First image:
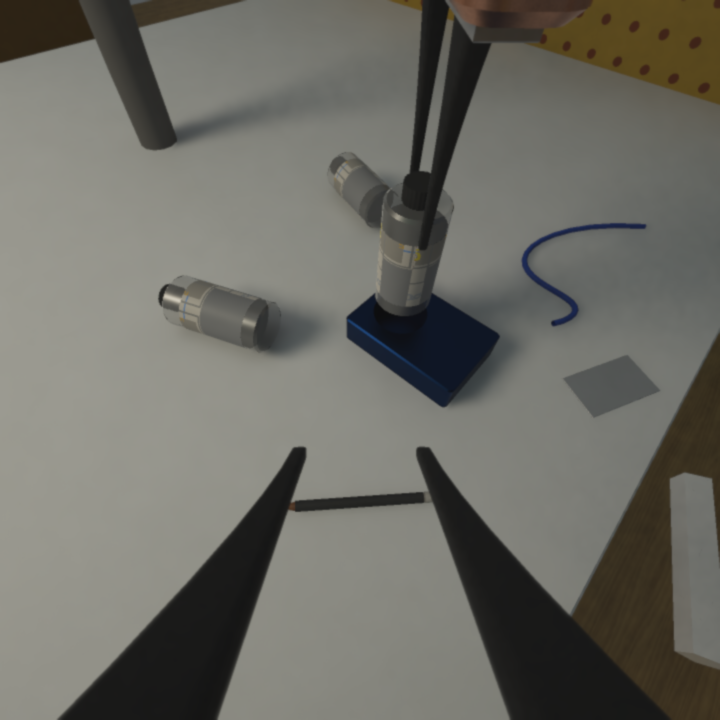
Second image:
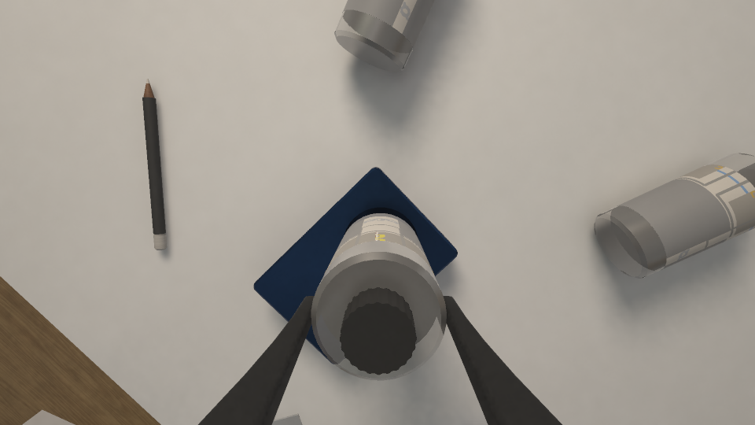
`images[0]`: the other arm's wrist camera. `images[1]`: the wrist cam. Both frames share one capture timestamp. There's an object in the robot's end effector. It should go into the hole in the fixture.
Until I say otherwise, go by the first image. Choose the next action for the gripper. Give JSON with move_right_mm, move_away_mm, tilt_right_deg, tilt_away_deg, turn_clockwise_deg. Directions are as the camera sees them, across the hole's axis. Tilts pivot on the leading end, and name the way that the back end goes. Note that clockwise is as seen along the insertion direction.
{"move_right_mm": 0.6, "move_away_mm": 0.4, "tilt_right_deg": 0, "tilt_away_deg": 1, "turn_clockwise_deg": 0}
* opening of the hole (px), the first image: (400, 312)
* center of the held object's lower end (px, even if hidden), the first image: (402, 296)
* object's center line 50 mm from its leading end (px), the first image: (410, 246)
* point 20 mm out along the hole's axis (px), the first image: (403, 295)
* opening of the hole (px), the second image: (380, 244)
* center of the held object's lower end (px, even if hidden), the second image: (380, 251)
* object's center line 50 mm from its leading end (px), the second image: (379, 282)
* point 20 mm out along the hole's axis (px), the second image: (380, 253)
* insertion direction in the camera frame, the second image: [0.00, -0.14, 0.99]
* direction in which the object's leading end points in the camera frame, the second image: [0.01, -0.14, 0.99]
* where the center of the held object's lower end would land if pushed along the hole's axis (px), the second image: (380, 243)
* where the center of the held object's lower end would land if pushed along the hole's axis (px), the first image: (399, 312)
